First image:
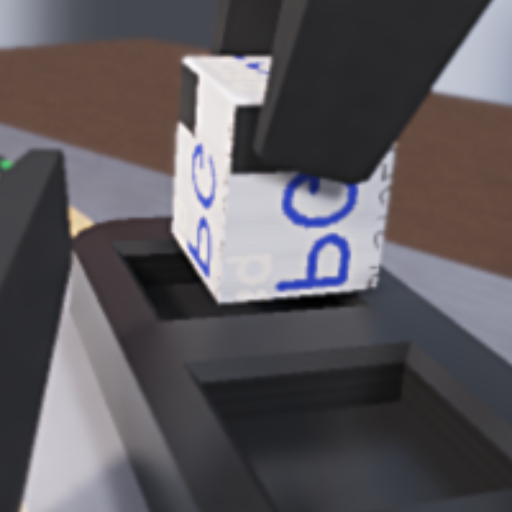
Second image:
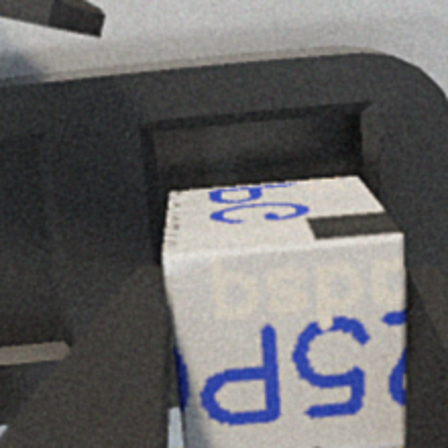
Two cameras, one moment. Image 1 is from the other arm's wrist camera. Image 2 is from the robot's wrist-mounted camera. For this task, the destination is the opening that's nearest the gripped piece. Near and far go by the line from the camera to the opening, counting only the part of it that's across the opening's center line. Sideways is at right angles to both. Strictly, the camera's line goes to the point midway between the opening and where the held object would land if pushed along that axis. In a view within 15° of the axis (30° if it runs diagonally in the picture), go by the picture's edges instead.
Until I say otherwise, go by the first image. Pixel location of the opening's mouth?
(231, 271)
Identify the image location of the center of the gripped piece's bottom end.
(269, 261)
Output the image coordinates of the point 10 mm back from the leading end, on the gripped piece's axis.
(275, 192)
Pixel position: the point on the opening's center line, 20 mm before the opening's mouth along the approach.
(242, 125)
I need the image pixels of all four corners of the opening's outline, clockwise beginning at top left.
(123, 244), (281, 237), (353, 301), (167, 315)
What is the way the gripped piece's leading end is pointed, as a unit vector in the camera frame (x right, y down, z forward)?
[-0.07, 0.95, 0.29]
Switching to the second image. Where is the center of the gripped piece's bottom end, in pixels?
(270, 272)
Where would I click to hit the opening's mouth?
(267, 226)
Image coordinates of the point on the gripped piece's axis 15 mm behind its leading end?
(281, 316)
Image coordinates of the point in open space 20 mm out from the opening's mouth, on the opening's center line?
(300, 283)
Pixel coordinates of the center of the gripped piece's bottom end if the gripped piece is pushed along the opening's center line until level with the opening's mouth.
(268, 269)
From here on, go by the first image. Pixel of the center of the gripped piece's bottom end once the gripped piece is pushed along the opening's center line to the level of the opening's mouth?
(268, 269)
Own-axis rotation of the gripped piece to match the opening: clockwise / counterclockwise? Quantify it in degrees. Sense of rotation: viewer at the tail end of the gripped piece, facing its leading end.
0 degrees
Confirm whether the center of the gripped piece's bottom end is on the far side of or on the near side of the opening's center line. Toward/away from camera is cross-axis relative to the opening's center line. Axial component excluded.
far side
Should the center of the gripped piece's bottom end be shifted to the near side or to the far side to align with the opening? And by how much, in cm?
0.2 cm to the near side
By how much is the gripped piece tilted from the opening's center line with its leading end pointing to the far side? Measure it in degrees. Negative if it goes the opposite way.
5
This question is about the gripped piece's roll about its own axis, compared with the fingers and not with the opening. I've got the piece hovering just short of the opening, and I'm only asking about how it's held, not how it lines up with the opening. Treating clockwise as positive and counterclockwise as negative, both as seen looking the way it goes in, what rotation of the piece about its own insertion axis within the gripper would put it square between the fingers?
5°
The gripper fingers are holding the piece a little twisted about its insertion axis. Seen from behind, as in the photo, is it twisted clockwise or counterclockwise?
Counterclockwise
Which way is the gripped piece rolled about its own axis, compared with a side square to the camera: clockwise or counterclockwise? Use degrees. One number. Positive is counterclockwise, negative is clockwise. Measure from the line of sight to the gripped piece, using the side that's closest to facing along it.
23
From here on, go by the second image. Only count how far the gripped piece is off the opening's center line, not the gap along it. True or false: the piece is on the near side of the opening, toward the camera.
False
